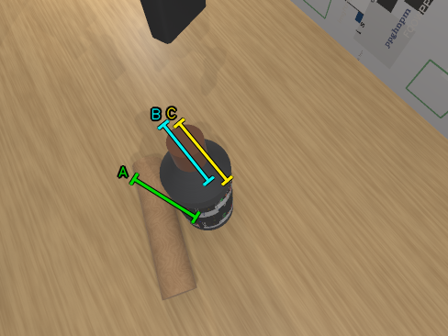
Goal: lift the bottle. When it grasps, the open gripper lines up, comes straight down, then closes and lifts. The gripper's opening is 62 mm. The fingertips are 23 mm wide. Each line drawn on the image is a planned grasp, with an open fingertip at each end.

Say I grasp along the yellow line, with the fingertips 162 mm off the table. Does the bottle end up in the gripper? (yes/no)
yes
